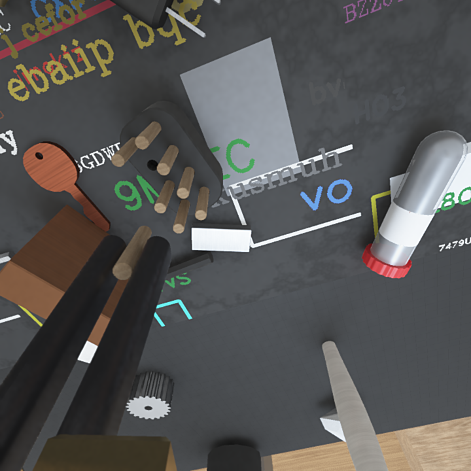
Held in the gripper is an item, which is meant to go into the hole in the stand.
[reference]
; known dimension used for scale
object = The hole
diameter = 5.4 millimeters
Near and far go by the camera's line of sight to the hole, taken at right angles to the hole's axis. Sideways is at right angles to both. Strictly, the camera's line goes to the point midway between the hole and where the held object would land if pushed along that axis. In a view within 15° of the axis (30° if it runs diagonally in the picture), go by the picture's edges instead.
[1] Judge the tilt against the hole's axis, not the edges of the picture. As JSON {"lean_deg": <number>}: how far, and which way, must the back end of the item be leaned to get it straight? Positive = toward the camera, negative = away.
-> {"lean_deg": -14}
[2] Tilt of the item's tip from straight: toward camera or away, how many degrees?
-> Away, 14°
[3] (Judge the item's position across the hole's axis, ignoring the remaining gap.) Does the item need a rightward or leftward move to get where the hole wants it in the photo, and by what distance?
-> Leftward, 9.5 mm
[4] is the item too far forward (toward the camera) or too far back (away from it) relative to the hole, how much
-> too far back, 5.7 mm
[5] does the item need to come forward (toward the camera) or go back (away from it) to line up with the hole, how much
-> forward, 5.7 mm
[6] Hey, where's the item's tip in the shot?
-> (144, 231)
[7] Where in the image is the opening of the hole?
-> (152, 165)
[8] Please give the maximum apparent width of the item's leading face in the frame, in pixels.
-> 14 px
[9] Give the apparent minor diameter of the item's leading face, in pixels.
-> 13 px
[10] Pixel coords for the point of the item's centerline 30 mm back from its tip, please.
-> (125, 267)
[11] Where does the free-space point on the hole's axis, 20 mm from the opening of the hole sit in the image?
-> (142, 181)
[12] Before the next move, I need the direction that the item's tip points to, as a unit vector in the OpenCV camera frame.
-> [-0.11, -0.34, 0.94]
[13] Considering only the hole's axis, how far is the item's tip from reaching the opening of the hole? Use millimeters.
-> 44.4 mm
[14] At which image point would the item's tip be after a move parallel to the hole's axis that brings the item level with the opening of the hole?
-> (165, 184)
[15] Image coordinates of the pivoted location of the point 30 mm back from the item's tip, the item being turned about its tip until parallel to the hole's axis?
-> (119, 288)
